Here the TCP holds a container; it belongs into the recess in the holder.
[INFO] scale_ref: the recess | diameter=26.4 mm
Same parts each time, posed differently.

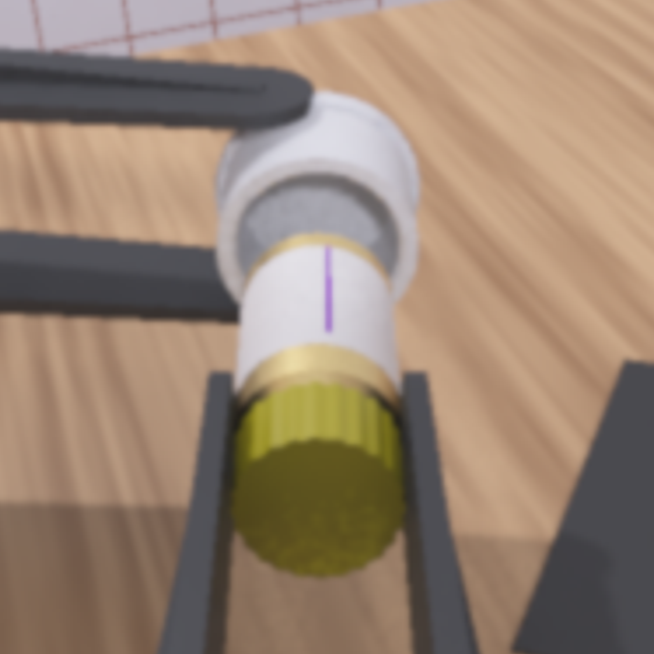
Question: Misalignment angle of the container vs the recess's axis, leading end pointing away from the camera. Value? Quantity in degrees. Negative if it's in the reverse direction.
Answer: 0
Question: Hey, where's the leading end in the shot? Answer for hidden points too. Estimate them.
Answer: (317,292)
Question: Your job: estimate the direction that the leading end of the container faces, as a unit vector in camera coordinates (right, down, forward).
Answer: [0.02, -0.44, 0.90]
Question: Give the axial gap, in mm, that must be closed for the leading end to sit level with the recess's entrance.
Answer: 14.1 mm

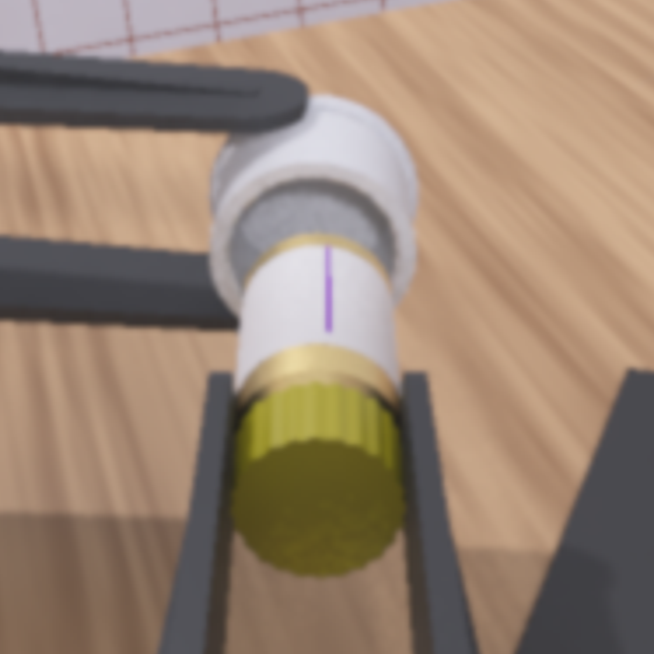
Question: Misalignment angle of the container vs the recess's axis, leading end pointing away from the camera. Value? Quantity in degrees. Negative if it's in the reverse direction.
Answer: 0
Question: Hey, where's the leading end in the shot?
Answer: (317,292)
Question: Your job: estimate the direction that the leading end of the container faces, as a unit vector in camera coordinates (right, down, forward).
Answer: [0.02, -0.44, 0.90]
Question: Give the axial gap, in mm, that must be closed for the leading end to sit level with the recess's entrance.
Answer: 8.7 mm

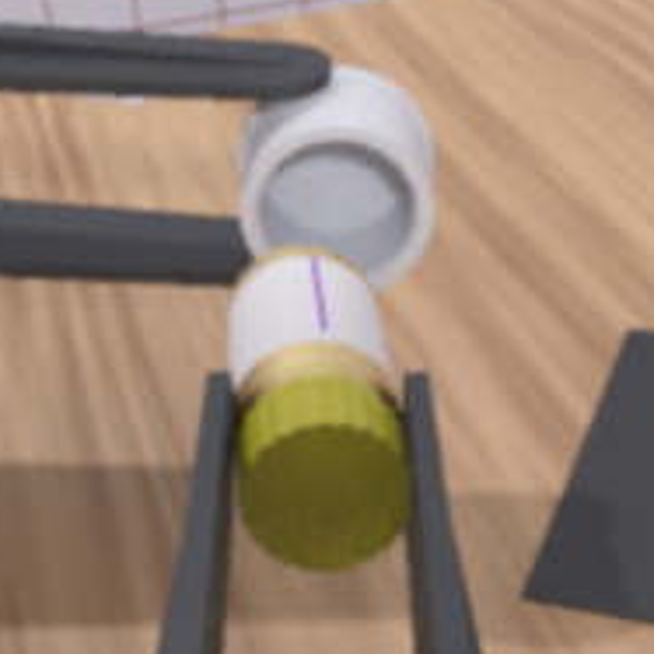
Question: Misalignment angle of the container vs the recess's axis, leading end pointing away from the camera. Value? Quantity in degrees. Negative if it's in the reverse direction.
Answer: +4
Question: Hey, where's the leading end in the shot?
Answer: (301,307)
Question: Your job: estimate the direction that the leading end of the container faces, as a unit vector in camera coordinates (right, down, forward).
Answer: [-0.04, -0.37, 0.93]
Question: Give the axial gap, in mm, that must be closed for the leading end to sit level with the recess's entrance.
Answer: 27.5 mm

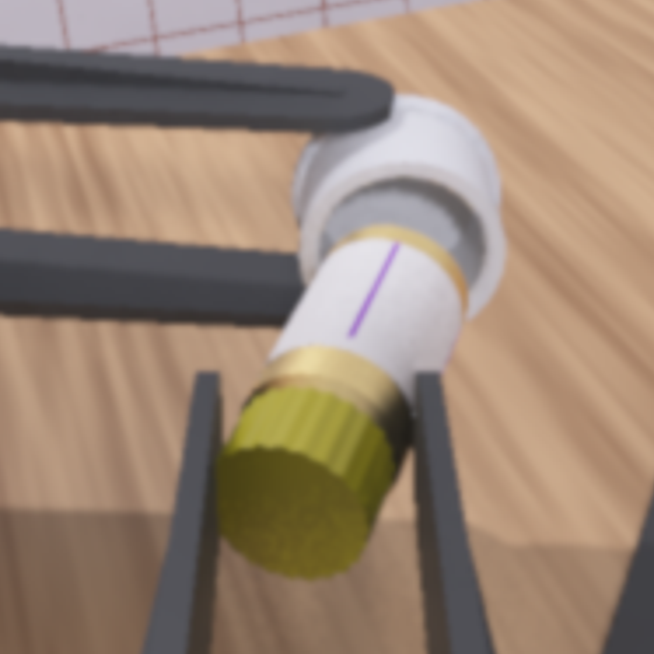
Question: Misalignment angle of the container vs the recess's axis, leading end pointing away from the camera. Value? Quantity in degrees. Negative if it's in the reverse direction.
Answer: -3
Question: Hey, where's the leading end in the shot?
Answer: (398,283)
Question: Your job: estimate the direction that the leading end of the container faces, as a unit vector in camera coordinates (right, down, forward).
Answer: [0.33, -0.49, 0.81]
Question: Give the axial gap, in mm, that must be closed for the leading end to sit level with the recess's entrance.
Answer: 12.0 mm

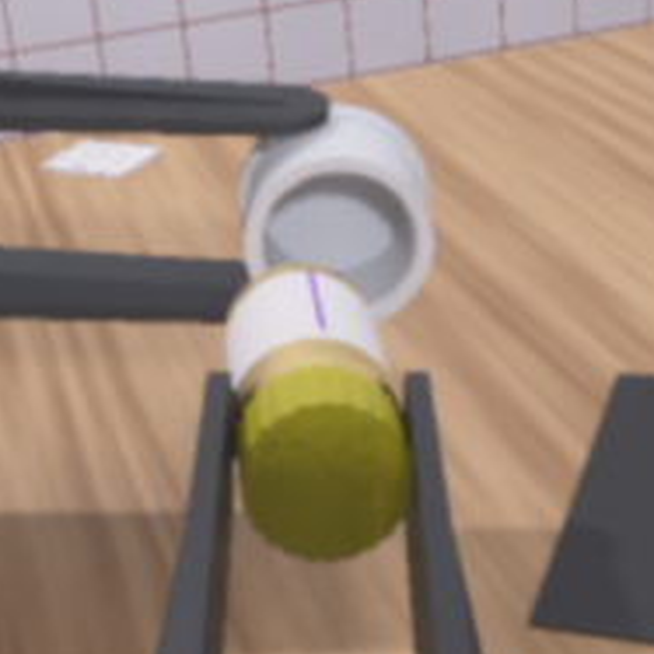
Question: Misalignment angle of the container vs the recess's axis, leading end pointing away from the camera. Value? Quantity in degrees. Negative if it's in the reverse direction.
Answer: +6
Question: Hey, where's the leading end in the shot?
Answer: (298,329)
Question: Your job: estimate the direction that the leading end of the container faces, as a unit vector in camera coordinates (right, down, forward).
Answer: [-0.05, -0.27, 0.96]
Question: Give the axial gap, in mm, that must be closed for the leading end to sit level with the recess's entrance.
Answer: 30.2 mm

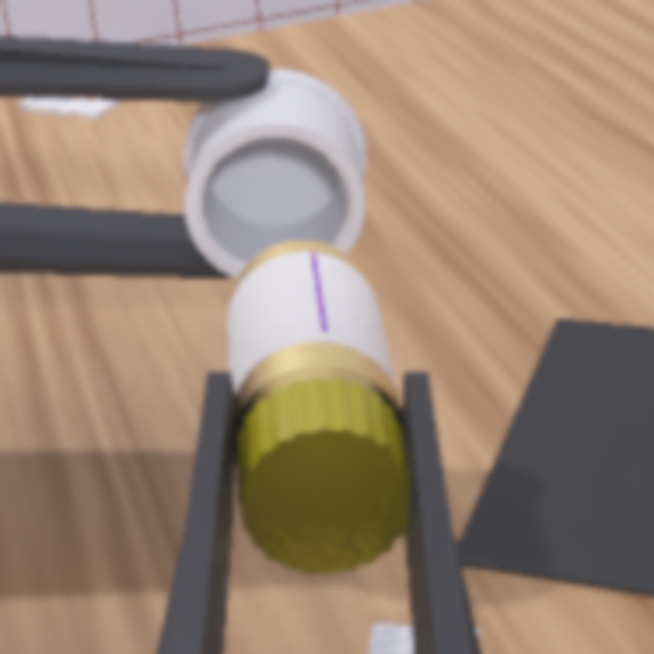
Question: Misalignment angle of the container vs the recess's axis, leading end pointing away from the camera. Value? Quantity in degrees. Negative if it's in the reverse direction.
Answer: +2
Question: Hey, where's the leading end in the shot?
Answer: (300,301)
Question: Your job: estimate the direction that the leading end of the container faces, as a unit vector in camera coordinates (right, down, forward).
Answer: [-0.04, -0.40, 0.92]
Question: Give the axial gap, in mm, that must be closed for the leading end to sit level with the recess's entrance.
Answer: 45.1 mm

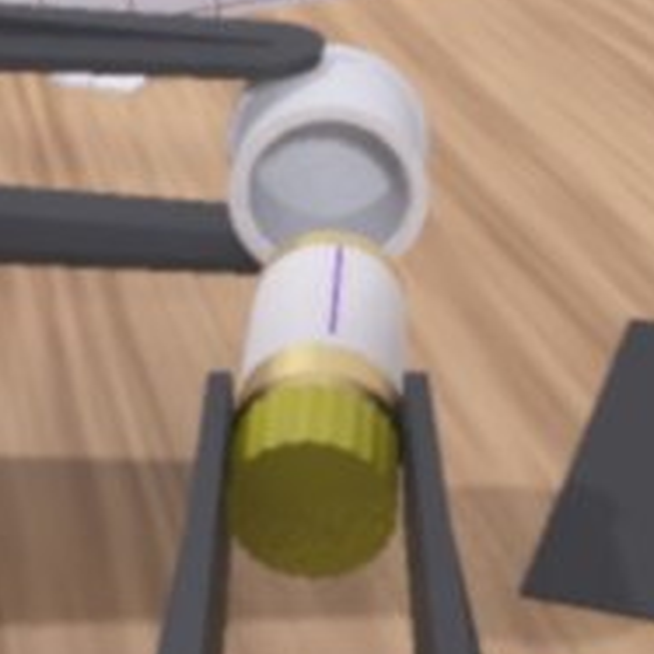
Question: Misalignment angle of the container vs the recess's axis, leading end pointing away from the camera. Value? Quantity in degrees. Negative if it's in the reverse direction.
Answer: -1
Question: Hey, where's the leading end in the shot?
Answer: (332,289)
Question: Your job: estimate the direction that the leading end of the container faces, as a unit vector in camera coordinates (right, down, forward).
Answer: [0.08, -0.45, 0.89]
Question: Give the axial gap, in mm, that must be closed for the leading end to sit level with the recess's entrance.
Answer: 20.7 mm

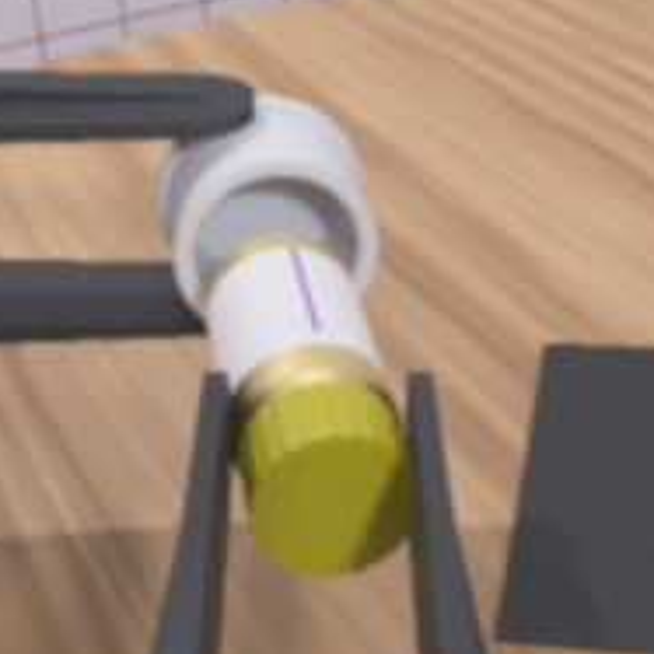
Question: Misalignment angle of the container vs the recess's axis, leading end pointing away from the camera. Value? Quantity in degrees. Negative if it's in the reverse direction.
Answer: 0
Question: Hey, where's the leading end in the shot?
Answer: (277,294)
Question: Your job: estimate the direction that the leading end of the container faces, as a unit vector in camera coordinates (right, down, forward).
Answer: [-0.13, -0.43, 0.89]
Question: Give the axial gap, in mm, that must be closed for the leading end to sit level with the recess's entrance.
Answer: 11.2 mm
